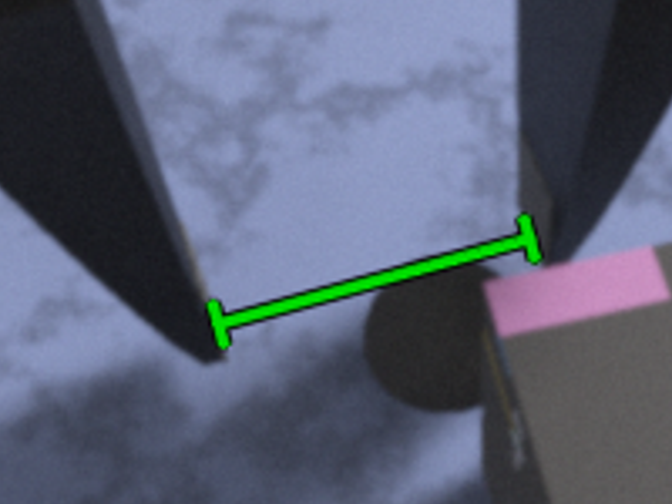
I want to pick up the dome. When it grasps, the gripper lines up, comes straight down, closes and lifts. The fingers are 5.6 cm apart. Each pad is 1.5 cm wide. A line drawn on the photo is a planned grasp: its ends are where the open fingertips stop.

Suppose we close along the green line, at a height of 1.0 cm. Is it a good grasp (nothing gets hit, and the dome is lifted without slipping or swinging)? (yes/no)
no
